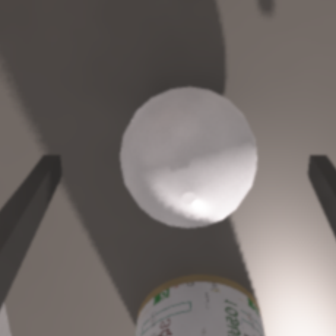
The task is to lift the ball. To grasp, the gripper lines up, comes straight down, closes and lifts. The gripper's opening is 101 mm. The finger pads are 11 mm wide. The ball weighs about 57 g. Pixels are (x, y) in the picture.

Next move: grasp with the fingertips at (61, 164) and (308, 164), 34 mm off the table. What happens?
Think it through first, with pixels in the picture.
Way in: clear.
The fingers overlap it by 22 mm from their tips.
Width at the pads: 55 mm
Once gripped, the pads press on it about 10° from head-on.
Weight: about 57 g
Center of mass: (188, 154), 1 mm horizontally from the middle of where it's gripped
The pads can hold that.
Answer: It's held firmly, and lifts cleanly.
